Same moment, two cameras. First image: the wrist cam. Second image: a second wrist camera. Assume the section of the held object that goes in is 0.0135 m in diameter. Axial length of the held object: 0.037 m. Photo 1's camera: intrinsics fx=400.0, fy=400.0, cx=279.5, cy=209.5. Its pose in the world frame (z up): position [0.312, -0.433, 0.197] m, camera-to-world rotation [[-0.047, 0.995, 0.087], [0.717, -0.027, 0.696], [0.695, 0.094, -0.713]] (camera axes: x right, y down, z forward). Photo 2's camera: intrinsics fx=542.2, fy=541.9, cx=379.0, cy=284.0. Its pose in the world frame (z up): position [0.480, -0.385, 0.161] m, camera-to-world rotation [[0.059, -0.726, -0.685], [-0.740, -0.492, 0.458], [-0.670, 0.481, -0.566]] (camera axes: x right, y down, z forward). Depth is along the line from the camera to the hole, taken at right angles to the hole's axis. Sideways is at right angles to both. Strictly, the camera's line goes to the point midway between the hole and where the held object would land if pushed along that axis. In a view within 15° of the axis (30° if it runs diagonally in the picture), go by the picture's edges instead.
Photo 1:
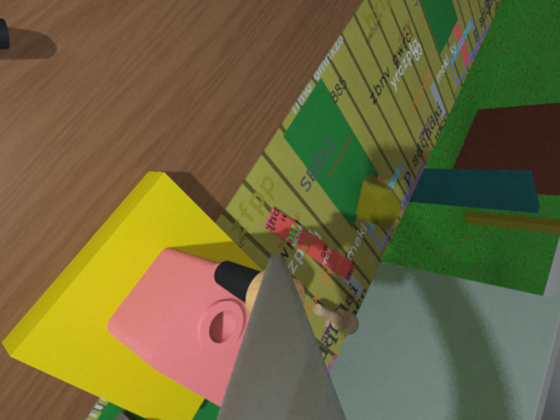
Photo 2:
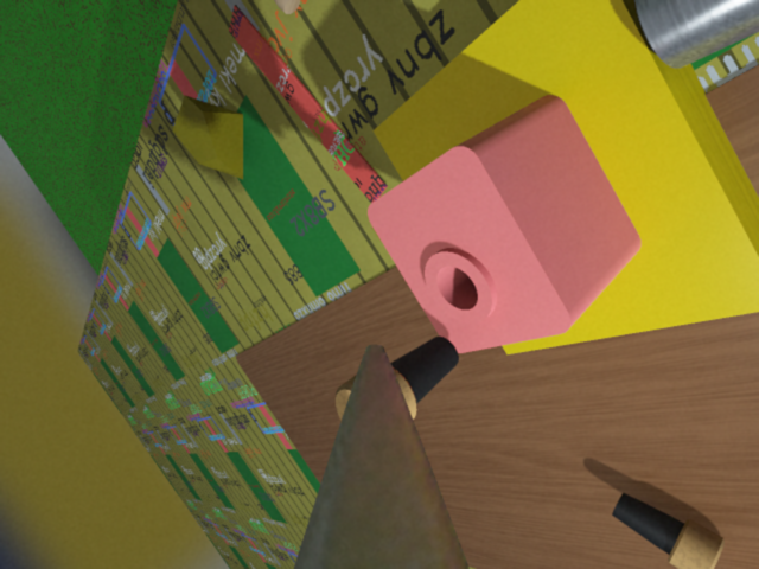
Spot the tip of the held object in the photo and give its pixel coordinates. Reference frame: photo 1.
(224, 272)
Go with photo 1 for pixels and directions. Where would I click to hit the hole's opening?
(222, 327)
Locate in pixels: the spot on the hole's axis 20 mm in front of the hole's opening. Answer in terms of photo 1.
(252, 342)
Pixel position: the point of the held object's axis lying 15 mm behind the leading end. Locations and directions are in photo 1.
(248, 284)
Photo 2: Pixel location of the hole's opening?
(456, 288)
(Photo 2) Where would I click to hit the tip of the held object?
(444, 352)
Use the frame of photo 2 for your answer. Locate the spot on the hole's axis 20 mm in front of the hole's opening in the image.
(410, 326)
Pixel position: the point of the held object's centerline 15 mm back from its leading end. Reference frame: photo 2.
(412, 376)
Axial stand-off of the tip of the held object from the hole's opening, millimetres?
2 mm
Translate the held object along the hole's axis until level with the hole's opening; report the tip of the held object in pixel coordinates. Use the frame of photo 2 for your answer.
(448, 348)
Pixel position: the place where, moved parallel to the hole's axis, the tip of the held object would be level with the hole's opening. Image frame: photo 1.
(221, 271)
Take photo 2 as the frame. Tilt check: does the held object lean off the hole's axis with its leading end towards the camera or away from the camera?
Away
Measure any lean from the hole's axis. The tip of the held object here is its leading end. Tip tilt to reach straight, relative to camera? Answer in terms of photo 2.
4.9° toward the camera.
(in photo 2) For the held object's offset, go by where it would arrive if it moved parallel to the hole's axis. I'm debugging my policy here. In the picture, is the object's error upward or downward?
Downward
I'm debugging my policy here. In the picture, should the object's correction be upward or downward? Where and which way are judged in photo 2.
Upward
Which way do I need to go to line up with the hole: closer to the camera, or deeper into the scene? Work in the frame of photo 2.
Closer to the camera.
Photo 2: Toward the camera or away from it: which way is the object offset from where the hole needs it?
Away
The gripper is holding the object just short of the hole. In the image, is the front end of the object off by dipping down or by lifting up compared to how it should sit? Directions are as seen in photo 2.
down
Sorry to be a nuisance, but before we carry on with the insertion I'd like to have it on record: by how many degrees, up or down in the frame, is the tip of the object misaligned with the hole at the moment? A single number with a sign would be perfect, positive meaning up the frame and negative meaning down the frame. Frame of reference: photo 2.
-4.1°
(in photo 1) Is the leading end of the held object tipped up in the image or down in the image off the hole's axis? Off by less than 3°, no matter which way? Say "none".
Up
